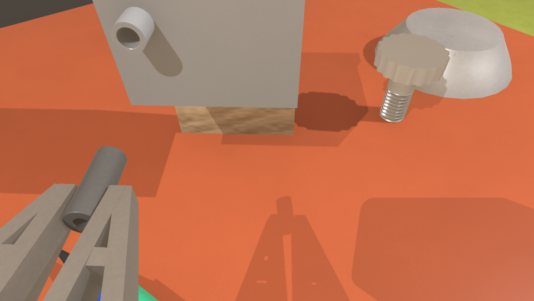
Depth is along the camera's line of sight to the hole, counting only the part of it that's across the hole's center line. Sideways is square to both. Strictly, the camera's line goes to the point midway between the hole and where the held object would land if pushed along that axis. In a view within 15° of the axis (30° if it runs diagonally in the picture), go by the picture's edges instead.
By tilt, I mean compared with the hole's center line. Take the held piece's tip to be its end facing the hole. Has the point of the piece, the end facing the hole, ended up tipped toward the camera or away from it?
Away from it
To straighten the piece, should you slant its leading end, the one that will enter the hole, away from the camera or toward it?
toward
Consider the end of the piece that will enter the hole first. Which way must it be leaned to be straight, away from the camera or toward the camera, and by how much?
Toward the camera, 6.0°
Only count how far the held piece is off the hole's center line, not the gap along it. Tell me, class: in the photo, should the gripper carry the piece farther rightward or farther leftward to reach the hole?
It should carry it farther leftward.
